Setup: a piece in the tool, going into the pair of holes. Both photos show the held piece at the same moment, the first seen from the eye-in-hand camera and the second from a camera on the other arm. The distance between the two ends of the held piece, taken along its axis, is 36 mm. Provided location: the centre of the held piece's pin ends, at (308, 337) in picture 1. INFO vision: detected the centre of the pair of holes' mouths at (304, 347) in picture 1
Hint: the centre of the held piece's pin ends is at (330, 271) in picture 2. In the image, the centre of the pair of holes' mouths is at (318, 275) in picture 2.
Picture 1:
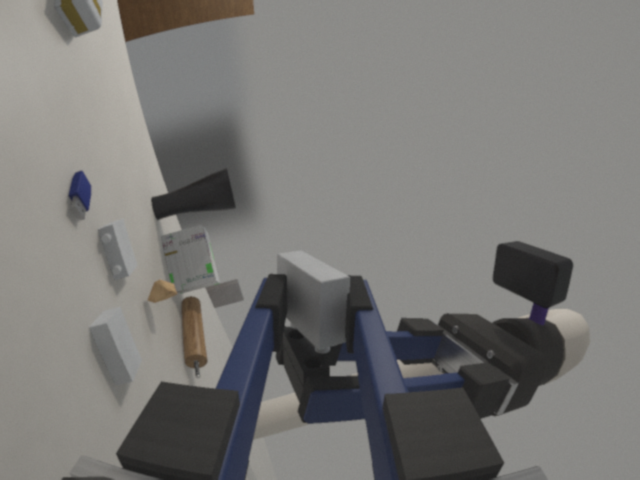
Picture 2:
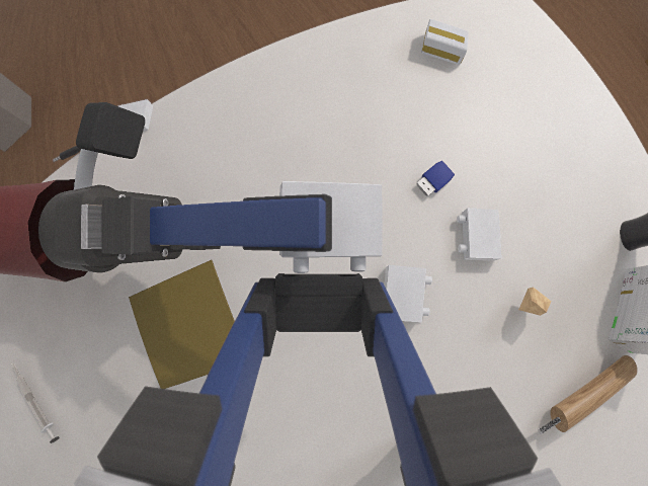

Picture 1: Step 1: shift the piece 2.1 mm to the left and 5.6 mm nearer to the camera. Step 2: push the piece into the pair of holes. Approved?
Not yet. Turn the piece 11° clockwise, as seen from its tail end. Then make that move, and push it straight in.
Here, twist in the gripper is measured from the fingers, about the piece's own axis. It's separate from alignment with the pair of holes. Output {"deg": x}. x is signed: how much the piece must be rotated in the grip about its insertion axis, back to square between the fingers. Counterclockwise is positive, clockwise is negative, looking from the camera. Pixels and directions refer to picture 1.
{"deg": -30}
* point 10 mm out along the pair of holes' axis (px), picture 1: (304, 328)
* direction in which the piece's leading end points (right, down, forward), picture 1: [-0.02, 0.97, 0.25]
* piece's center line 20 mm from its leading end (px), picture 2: (330, 223)
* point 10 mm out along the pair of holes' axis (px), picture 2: (318, 252)
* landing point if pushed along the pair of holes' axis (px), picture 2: (330, 276)
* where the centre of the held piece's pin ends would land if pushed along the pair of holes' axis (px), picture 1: (308, 341)
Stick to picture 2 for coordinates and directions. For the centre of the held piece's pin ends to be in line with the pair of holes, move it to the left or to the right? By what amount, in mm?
left, 4.8 mm
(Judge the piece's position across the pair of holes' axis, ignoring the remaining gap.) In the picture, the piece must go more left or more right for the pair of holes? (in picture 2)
More left
